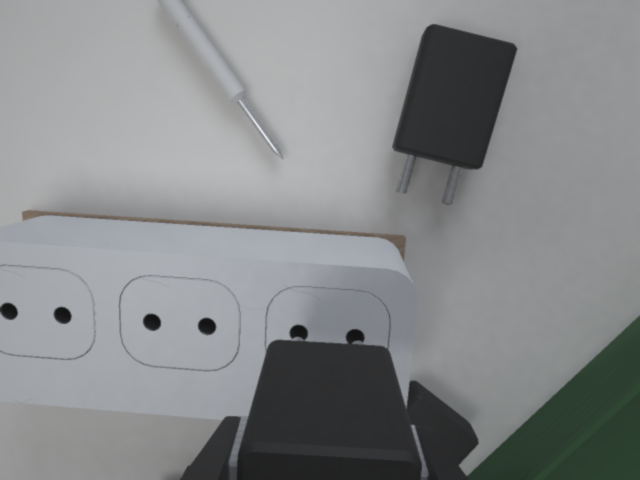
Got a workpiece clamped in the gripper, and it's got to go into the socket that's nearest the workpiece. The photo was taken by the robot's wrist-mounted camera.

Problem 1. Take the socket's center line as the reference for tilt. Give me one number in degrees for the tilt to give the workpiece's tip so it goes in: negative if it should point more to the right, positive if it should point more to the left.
-2°
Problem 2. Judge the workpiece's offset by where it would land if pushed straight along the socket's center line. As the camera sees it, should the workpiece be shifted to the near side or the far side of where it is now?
the far side
